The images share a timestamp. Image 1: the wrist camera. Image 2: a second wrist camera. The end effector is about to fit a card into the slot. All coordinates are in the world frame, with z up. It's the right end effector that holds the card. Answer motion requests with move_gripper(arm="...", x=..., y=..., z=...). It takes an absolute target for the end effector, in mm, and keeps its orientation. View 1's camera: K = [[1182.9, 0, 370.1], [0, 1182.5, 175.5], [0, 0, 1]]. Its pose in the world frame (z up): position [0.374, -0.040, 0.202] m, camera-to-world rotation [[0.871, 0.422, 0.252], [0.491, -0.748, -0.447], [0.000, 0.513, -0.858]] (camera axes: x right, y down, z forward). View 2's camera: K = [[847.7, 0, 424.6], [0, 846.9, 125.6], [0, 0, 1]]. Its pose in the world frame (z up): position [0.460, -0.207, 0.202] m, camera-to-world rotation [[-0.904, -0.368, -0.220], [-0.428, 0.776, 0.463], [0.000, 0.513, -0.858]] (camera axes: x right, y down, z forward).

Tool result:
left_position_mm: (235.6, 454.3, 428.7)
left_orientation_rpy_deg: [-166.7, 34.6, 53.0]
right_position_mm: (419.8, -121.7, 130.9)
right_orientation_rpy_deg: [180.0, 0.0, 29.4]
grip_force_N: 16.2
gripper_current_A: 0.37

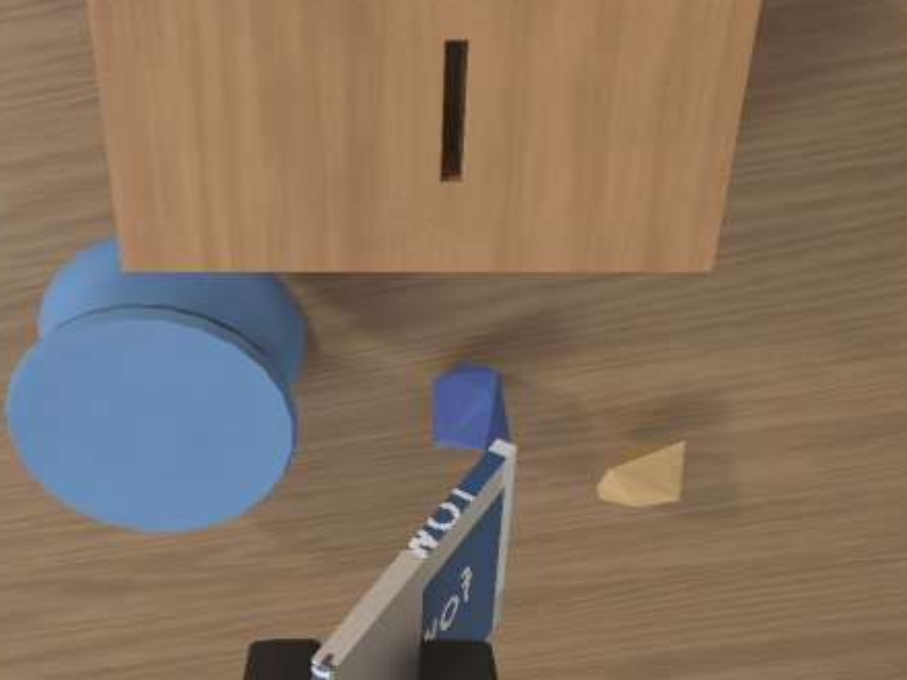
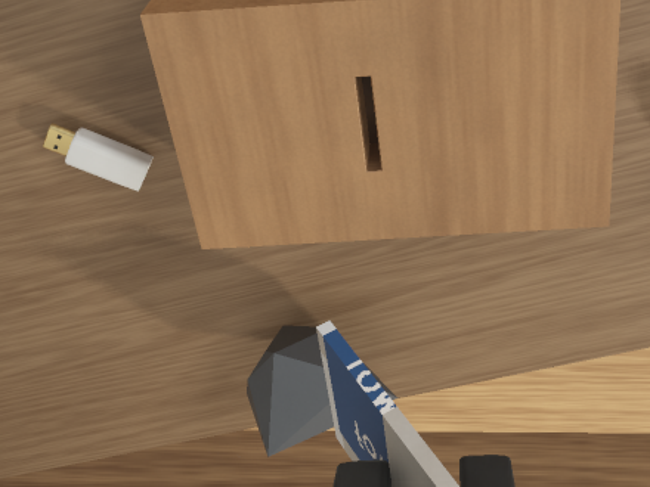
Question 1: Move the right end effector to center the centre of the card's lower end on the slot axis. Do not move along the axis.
move_gripper(arm="right", x=417.0, y=-116.7, z=130.9)
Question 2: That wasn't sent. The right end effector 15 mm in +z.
move_gripper(arm="right", x=419.8, y=-121.7, z=145.9)
